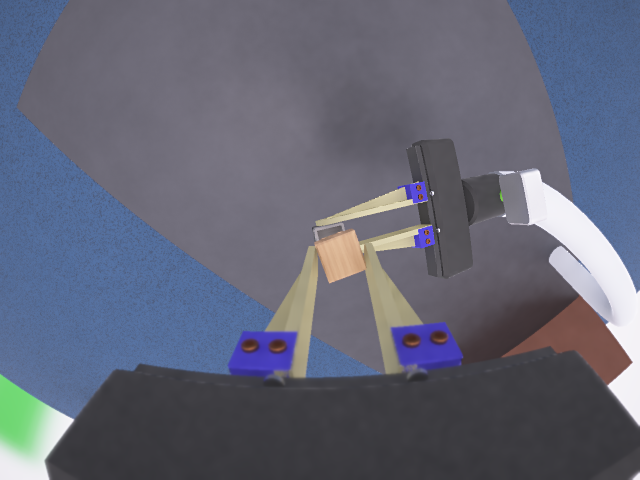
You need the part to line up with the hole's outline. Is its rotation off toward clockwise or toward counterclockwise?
It's off toward counterclockwise.
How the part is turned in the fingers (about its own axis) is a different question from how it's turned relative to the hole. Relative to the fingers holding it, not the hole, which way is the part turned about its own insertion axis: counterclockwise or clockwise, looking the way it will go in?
Counterclockwise
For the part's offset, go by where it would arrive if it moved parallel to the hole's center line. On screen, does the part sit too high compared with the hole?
No
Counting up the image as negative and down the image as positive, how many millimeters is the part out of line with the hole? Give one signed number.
+2 mm
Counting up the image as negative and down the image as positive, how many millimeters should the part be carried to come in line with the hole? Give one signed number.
-2 mm
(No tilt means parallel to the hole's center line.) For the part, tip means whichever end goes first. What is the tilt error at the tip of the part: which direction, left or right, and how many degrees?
Right, 5°
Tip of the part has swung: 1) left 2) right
2
